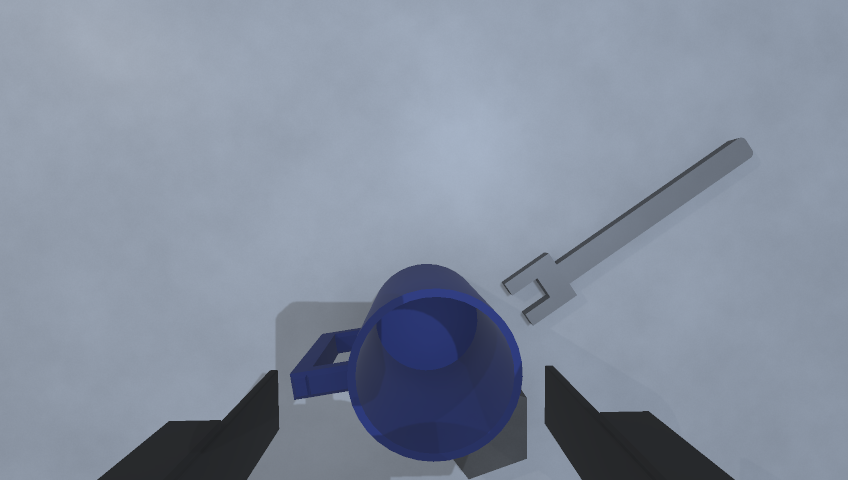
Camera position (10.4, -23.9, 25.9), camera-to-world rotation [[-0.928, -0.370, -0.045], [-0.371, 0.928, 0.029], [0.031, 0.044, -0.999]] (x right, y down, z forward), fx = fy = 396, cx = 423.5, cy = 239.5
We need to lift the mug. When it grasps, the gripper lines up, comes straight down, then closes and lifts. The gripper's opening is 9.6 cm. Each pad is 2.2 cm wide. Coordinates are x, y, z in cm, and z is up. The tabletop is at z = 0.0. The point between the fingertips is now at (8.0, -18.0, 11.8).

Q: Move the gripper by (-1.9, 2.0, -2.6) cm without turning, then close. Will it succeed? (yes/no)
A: yes

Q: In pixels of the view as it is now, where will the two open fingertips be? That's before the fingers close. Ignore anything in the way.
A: (325, 430) and (547, 425)

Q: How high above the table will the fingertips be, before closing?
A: 9.2 cm

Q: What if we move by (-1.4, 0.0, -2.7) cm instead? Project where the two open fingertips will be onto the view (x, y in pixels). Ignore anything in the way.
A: (331, 382) and (553, 378)

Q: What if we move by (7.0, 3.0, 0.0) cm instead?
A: (63, 406) and (336, 401)

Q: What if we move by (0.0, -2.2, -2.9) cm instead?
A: (320, 322) and (541, 319)

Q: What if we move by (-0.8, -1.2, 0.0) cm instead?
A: (313, 375) and (577, 370)

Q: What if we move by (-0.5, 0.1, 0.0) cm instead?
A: (291, 406) and (555, 401)

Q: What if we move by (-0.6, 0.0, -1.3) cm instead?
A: (305, 390) and (547, 385)

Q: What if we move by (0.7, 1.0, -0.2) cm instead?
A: (254, 415) and (516, 410)

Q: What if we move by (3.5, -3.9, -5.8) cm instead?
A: (280, 251) and (471, 250)
